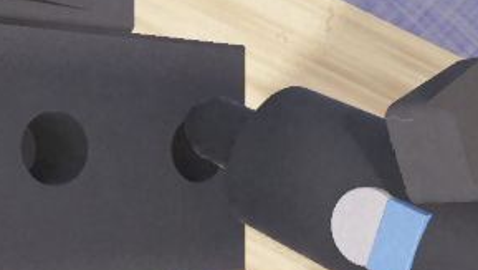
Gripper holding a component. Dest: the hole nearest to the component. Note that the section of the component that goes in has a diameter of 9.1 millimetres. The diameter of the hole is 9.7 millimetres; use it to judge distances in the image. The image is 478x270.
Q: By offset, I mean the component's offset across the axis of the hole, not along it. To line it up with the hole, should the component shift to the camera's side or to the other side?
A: the other side
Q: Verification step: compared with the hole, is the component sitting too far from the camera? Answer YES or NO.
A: NO
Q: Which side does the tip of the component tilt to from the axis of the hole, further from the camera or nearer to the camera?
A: nearer
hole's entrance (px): [198, 149]
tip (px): [199, 120]
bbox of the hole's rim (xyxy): [171, 116, 223, 182]
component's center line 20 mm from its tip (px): [308, 171]
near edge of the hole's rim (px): [171, 150]
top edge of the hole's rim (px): [196, 116]
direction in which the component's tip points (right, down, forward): [-0.70, -0.36, 0.61]
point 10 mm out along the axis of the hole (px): [243, 148]
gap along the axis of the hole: 1.8 mm
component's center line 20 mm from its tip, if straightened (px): [298, 114]
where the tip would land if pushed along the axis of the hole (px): [191, 120]
